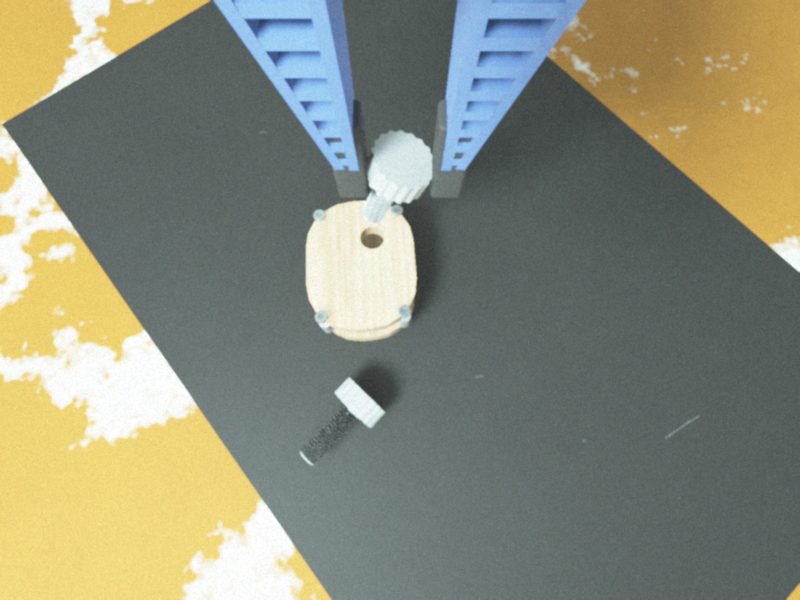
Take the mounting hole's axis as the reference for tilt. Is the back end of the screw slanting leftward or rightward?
It slants rightward.
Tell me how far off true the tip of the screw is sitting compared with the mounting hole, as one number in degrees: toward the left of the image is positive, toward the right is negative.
20°
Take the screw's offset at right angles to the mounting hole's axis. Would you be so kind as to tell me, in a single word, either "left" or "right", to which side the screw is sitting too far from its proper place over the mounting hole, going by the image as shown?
right
